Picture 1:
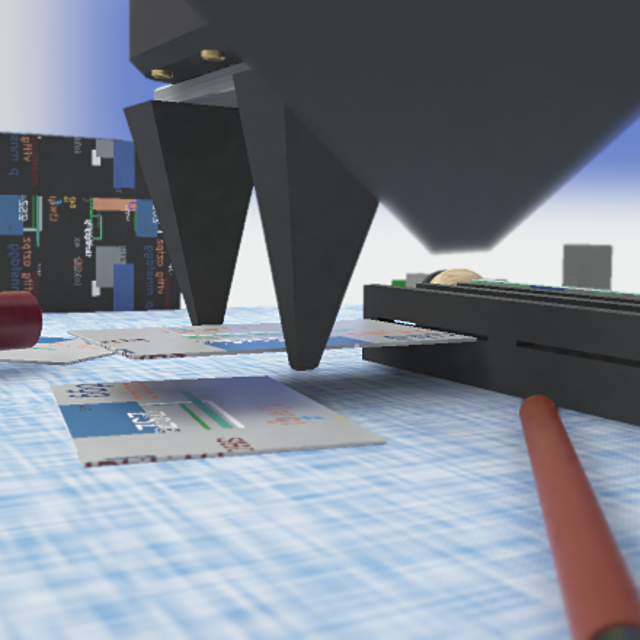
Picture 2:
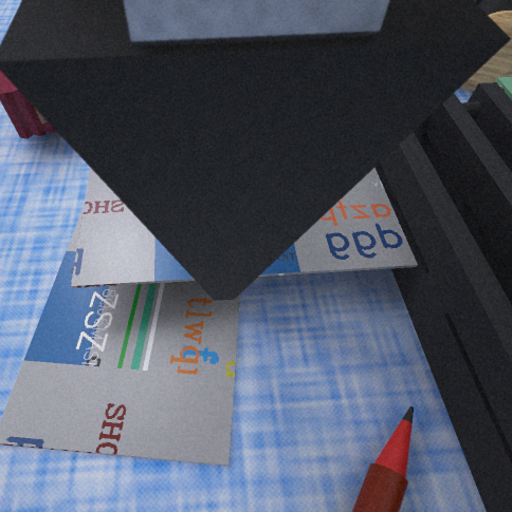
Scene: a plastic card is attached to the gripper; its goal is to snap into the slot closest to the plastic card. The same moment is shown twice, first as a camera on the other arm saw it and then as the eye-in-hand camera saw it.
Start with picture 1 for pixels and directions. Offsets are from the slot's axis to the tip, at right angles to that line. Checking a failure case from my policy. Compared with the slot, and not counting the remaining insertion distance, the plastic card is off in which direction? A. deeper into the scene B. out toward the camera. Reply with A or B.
A
